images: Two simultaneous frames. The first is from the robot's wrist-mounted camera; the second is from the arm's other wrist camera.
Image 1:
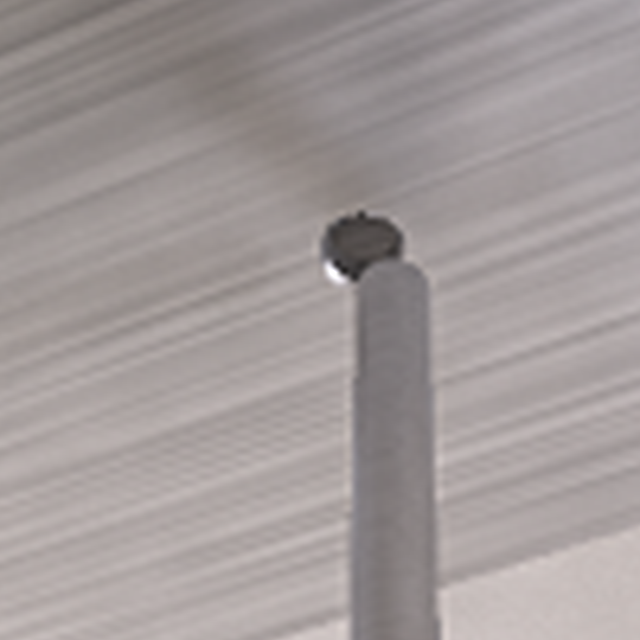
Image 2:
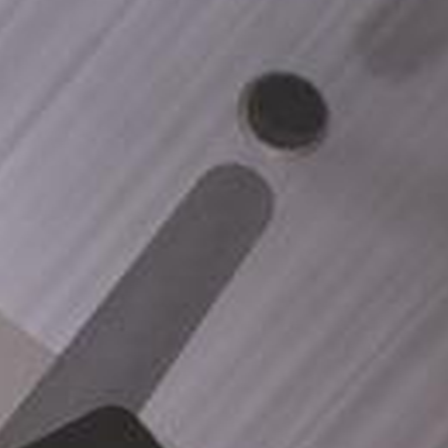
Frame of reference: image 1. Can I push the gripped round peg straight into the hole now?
No. Move the gripped round peg 2.9 mm left and 2.5 mm away from the camera. Then push it straight in.
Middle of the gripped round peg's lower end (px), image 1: (393, 293)
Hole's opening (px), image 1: (363, 252)
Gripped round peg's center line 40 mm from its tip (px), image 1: (393, 568)
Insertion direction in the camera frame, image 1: [0.00, -0.70, 0.71]
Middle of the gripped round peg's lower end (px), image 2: (234, 201)
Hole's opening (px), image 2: (283, 115)
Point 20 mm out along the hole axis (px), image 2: (220, 200)
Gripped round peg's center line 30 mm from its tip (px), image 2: (119, 357)
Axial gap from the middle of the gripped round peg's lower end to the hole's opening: 11.6 mm
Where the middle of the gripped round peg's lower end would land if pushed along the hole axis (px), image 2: (269, 152)
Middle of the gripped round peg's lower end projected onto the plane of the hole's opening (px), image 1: (393, 229)
